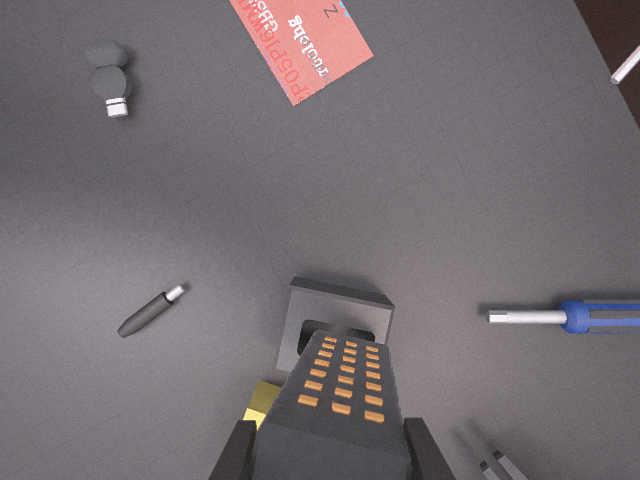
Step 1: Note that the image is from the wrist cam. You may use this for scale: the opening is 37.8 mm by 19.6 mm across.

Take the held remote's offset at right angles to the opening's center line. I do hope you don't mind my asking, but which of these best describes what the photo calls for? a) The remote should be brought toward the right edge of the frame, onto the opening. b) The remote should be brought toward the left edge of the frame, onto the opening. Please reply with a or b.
b
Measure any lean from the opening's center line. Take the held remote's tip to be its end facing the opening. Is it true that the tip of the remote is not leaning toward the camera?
Yes
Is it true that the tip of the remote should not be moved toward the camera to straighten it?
No
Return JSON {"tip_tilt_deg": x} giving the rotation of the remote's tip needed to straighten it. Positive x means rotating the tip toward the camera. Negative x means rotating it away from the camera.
{"tip_tilt_deg": 3}
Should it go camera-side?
Yes.
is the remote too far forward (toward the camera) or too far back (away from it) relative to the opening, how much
too far back, 2.3 mm
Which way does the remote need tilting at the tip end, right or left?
Left
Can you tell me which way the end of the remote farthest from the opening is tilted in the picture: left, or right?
Left
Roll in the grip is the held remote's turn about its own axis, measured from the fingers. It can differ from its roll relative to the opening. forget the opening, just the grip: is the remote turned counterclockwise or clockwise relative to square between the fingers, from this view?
clockwise
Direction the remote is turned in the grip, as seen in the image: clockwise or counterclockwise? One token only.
clockwise
